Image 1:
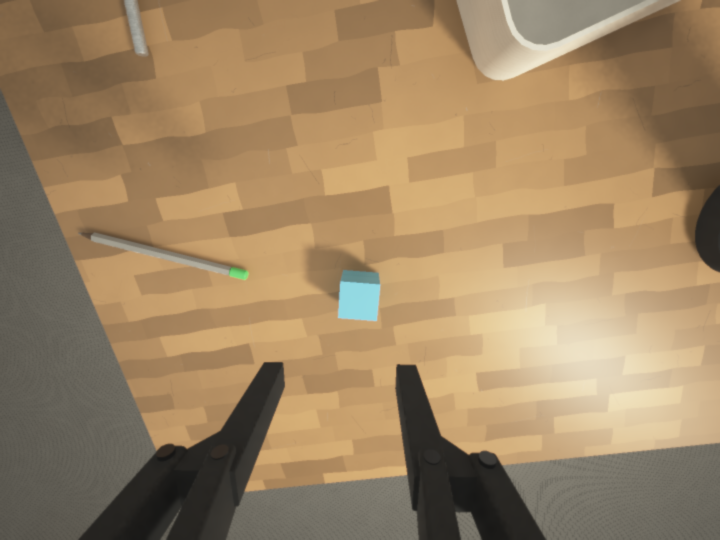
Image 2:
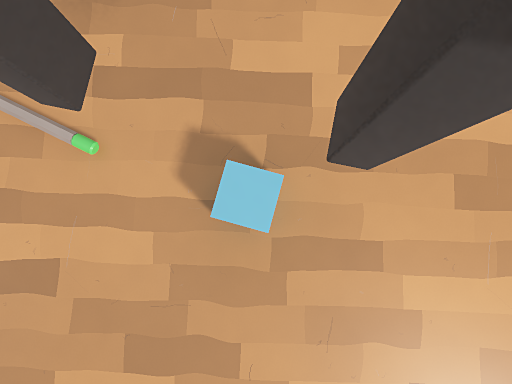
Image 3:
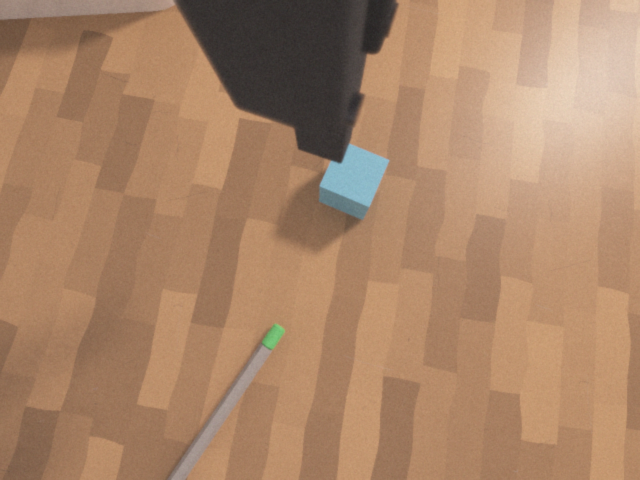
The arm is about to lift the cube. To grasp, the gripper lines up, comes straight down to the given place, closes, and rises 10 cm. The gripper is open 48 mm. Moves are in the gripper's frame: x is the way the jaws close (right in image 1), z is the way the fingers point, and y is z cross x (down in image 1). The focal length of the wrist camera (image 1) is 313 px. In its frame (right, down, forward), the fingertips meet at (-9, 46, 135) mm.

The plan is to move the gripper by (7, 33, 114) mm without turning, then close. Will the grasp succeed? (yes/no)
no

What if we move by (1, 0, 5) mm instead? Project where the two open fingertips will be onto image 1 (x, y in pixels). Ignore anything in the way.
(289, 367) and (397, 369)

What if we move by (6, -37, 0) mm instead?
(293, 295) and (414, 297)
